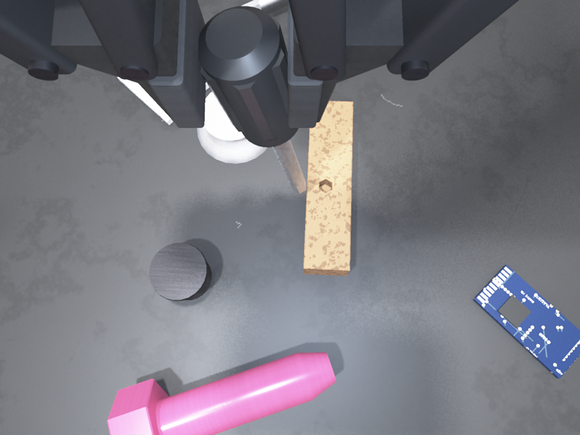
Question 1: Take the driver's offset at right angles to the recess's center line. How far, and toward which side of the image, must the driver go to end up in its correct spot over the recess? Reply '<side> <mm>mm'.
right 10.7mm
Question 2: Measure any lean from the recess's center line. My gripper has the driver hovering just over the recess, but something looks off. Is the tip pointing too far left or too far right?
Too far right.
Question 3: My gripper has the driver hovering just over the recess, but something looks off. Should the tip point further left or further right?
Further left.
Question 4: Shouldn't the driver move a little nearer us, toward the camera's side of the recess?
No
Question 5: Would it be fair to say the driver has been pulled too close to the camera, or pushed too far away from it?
pulled
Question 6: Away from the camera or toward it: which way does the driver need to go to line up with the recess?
away
